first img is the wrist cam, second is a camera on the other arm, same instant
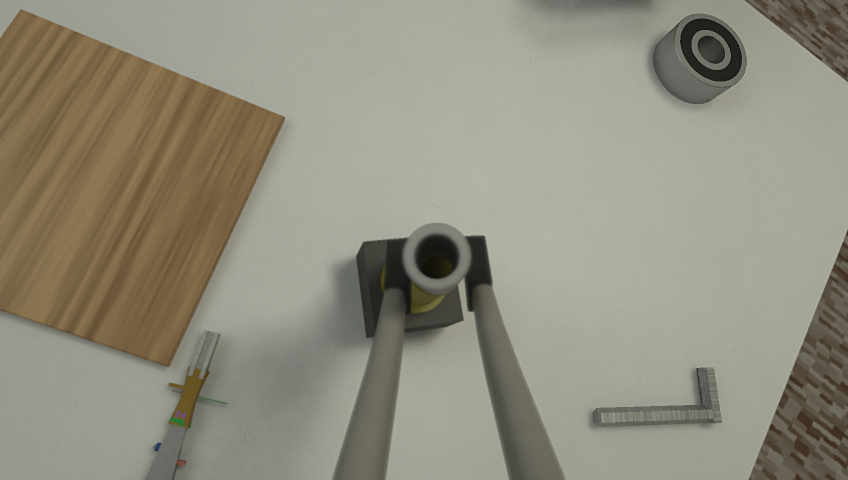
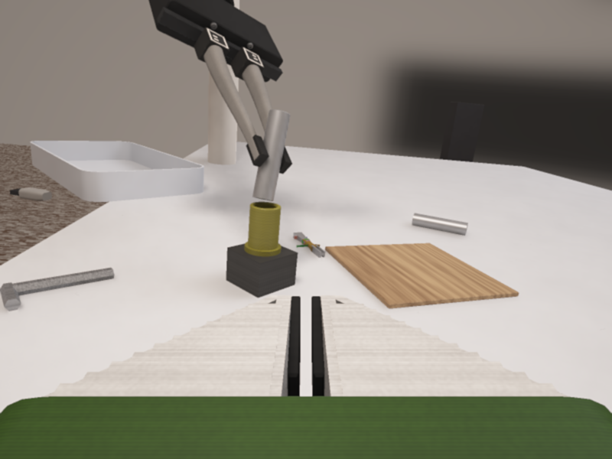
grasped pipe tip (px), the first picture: (437, 271)
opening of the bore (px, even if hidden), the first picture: (434, 263)
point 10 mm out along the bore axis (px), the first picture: (442, 256)
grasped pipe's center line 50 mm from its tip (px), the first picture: (436, 258)
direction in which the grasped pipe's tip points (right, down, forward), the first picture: [0.03, 0.11, 0.99]
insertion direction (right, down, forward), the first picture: [-0.23, 0.25, 0.94]
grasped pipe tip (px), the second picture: (262, 199)
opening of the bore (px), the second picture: (265, 205)
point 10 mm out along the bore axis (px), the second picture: (266, 190)
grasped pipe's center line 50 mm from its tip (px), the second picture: (277, 123)
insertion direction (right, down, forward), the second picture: [-0.09, 0.95, 0.29]
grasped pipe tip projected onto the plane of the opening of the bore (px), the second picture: (262, 204)
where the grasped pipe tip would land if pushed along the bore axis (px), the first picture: (434, 273)
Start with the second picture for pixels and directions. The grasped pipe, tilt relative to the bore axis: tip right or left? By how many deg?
left, 7°
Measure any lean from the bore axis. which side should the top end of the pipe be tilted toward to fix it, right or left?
left
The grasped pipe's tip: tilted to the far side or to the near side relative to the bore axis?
near side
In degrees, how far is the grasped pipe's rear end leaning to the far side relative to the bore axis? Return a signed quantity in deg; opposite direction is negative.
15
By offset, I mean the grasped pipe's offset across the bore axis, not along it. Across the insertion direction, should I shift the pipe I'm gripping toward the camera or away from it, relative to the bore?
I should shift it toward the camera.
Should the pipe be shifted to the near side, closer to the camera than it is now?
Yes
